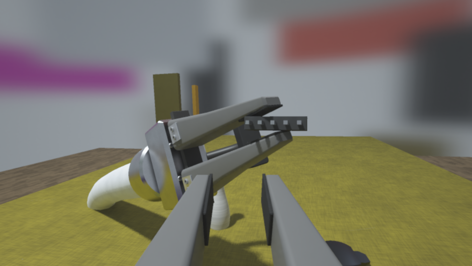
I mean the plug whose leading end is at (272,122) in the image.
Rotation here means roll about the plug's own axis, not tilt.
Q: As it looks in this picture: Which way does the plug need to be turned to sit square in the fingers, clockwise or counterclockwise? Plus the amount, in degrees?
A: 19.5° counterclockwise
